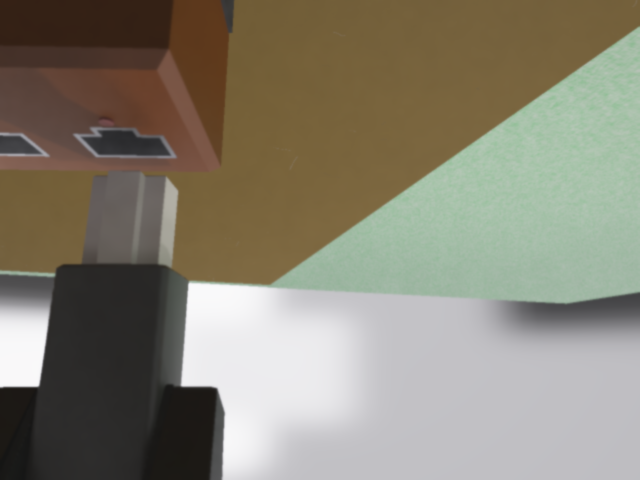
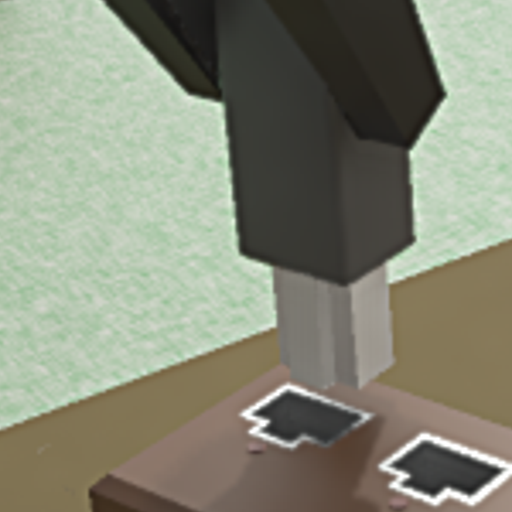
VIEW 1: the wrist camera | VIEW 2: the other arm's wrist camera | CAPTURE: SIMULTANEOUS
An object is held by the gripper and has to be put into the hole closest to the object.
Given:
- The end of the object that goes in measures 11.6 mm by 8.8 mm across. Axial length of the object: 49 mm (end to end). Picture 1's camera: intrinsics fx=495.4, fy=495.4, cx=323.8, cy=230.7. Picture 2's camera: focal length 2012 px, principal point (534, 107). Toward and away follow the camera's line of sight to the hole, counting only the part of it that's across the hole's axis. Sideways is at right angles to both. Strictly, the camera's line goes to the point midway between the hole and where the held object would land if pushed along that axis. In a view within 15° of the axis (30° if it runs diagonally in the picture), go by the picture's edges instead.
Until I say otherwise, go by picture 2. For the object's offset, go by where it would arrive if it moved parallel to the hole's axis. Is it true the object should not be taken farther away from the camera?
Yes
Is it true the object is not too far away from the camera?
No
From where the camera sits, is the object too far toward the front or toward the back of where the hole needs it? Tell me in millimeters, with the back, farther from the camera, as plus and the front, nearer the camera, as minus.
+4.2 mm
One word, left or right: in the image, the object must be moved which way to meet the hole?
left
